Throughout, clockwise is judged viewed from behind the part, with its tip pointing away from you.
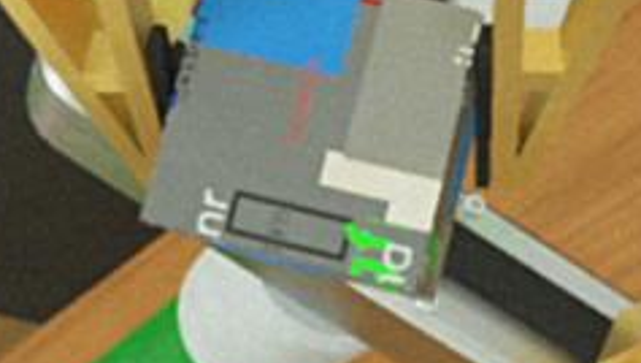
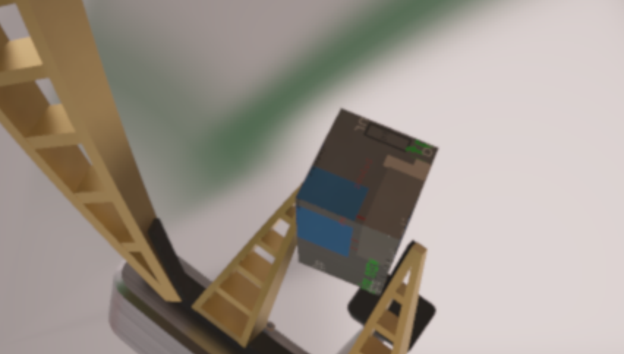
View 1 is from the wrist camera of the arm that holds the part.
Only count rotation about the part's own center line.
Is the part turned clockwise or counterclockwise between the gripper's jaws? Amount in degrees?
13.6° clockwise
